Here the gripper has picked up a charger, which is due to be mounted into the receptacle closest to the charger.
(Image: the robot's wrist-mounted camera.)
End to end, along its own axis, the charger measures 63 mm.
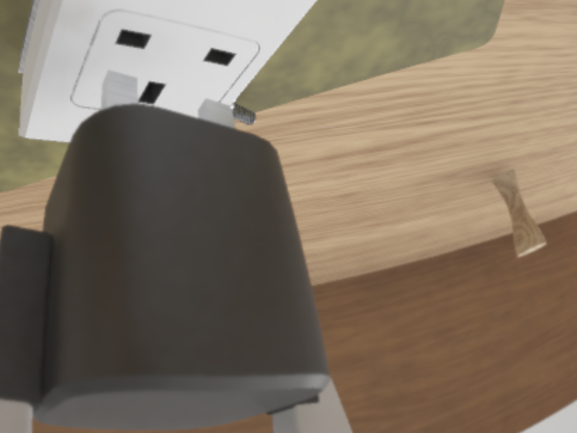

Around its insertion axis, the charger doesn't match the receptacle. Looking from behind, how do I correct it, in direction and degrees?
Counter-clockwise by 2°

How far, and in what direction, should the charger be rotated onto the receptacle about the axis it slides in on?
2 degrees counterclockwise

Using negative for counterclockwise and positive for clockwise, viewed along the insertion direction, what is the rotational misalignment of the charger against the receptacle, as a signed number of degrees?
+2°

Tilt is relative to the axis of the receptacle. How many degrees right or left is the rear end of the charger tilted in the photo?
3° left.

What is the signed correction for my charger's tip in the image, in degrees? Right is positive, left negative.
-3°

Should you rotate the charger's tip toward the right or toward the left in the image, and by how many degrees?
Toward the left, 3°

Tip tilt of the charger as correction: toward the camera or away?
As correction, the tip should be tilted 10° toward the camera.

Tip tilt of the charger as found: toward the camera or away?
As found, the tip is tilted 10° away from the camera.

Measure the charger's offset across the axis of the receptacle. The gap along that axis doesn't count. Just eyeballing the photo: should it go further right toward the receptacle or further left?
It should go further right.
